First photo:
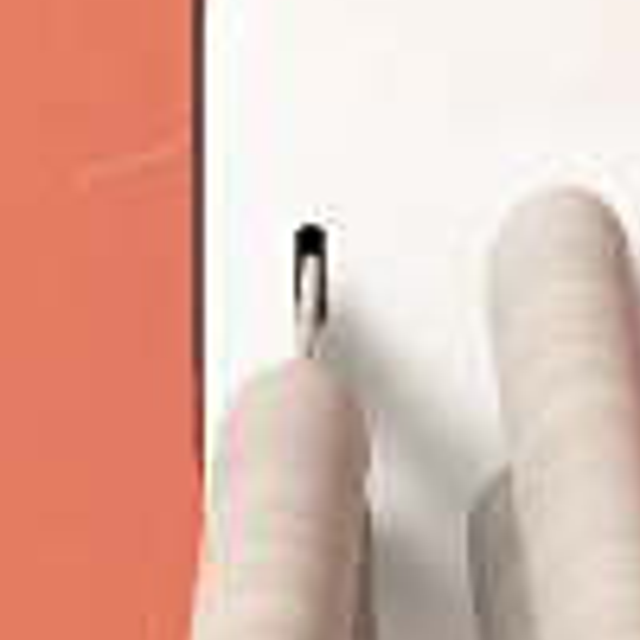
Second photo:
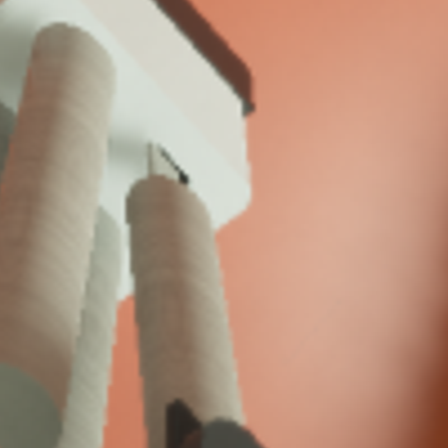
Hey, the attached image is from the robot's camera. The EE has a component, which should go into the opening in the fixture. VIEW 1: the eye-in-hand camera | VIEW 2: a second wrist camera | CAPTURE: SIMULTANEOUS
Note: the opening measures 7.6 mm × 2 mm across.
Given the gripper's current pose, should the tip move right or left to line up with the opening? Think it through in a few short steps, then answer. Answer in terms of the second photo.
Tip at (162, 159), opening at (169, 166)
Gap along the axis ≈ 0.2 mm
Pushed straight in, it lands at (162, 158)
Its miss has a component of 7.7 px left
Scale that way ≈ 7.6 px/mm
Offset = 7.7 / 7.6 = 1.0 mm
So: right

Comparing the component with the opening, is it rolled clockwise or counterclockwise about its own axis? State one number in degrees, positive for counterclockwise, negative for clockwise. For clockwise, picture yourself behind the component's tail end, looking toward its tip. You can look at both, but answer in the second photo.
-3

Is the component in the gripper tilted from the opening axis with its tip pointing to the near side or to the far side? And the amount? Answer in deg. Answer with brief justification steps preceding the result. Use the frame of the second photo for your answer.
Tip at (162, 159)
50 mm back along its center line: (188, 375)
If it were straight, that would be at (154, 401)
The difference has a component of 25.7 px to the near side
At about 8.97 px/mm, that's 25.7 / 8.97 = 2.9 mm
Its tail end leans asin(2.9 / 50) = 3° that way, so its tip points to the far side
So: far side, 3 degrees

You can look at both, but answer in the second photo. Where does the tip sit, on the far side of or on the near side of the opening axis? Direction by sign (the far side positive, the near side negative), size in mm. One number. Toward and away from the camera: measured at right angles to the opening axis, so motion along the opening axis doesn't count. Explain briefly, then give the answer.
The second photo: tip at (162, 159), opening at (169, 166)
The first photo: tip at (309, 302), opening at (310, 278)
Let g be the gap along the axis, d the offset away from the second photo's camera, and s the offset to the right in the second photo
s ≈ -1.0 mm
In the second photo it looks -0.9 mm out along the axis: 0.46 g + 0.89 d + 0.01 s = -0.9
In the first photo it looks 1.4 mm out along the axis: 0.5 g - 0.61 d - 0.62 s = 1.4
Solving: g = 0.2 mm, d = -1.1 mm
So: -1.1
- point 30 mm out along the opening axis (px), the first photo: (325, 559)
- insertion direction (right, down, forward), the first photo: [0.00, -0.65, 0.76]
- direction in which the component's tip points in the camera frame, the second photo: [-0.06, -0.23, 0.97]
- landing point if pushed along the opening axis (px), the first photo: (309, 300)

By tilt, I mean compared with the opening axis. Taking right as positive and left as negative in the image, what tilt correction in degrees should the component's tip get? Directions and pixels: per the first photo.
-5°

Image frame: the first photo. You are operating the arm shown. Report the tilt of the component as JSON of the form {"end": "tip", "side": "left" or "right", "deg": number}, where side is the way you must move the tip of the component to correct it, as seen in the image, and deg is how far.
{"end": "tip", "side": "left", "deg": 5}
